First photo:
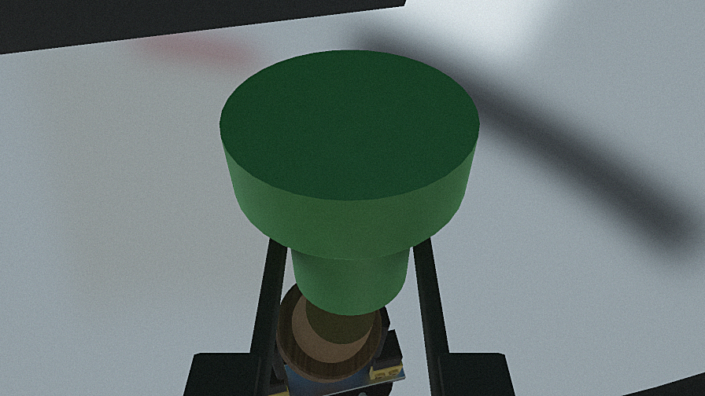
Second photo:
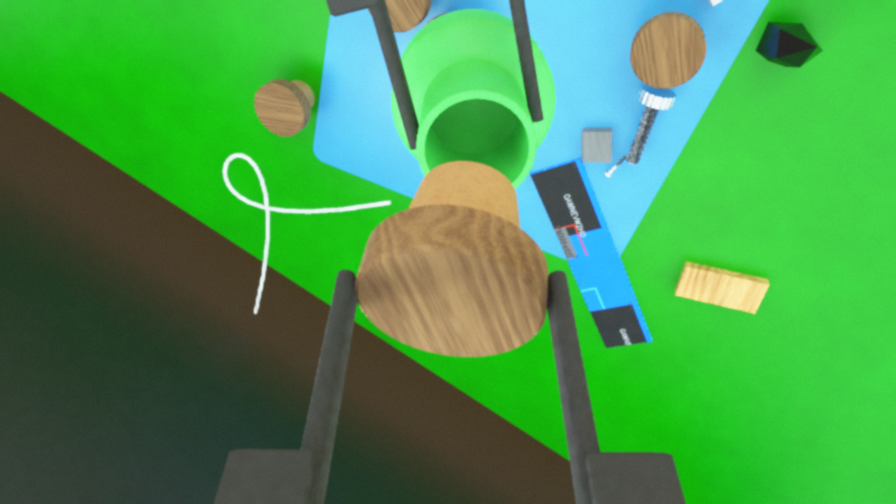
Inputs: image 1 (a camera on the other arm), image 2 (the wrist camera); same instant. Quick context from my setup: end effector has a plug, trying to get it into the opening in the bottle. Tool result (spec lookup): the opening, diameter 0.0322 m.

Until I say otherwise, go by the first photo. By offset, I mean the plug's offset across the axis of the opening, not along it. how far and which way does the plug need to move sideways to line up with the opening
3.6 mm right
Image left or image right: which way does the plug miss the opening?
Image left
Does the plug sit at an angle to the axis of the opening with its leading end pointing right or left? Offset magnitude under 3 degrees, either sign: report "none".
right
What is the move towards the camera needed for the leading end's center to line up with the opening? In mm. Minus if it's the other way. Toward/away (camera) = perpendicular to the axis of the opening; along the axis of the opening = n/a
1.8
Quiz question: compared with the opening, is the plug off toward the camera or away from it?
Away from it
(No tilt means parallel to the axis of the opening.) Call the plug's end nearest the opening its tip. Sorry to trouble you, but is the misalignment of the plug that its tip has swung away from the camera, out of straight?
No
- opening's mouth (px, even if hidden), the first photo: [350, 266]
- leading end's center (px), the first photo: [341, 307]
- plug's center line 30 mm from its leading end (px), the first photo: [328, 325]
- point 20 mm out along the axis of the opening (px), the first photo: [350, 300]
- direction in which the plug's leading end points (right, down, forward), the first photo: [0.21, -0.46, -0.86]
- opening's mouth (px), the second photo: [476, 150]
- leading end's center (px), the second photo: [467, 198]
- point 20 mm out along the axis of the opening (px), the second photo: [478, 177]
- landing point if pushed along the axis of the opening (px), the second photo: [466, 157]
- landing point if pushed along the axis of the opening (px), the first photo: [339, 262]
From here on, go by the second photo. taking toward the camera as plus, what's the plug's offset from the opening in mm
-2.2 mm
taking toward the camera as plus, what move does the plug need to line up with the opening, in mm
+2.2 mm
